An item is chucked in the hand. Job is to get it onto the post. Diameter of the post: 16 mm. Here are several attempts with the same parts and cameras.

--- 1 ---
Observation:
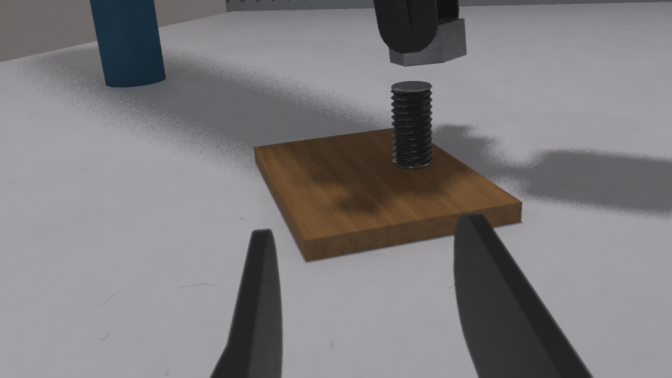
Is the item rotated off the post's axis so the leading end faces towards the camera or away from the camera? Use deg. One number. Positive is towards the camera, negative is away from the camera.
+2

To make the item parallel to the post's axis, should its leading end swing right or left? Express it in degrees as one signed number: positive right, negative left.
-5

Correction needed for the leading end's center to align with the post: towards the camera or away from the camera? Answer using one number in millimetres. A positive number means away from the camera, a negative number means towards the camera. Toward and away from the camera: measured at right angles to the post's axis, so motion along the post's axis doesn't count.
-9.4

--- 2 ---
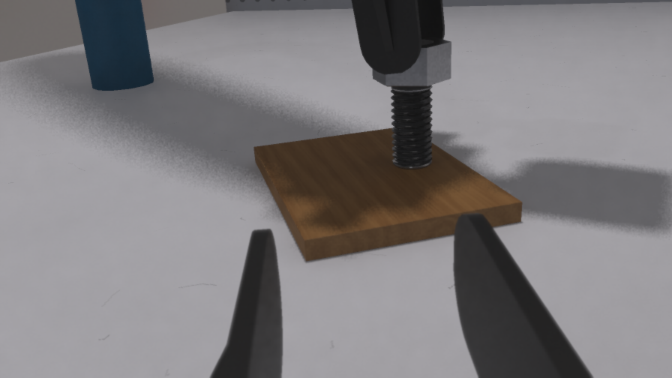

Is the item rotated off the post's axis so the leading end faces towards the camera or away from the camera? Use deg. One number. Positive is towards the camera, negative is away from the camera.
0

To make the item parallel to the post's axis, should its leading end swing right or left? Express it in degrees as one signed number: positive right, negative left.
0

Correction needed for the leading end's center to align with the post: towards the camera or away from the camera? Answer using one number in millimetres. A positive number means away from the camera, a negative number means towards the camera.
0.0

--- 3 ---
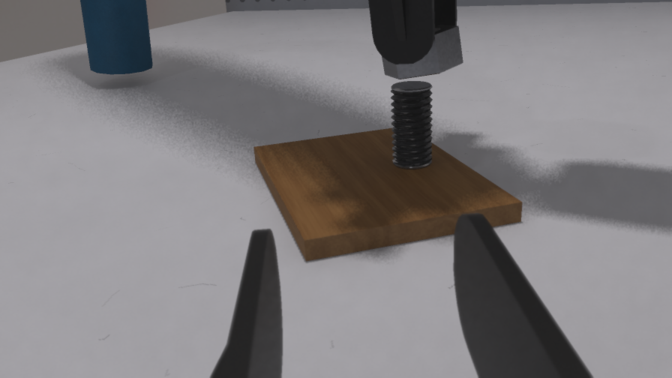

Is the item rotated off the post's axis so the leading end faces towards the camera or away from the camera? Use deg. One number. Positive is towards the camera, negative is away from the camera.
+1

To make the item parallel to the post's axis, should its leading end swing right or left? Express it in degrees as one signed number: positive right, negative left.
-8
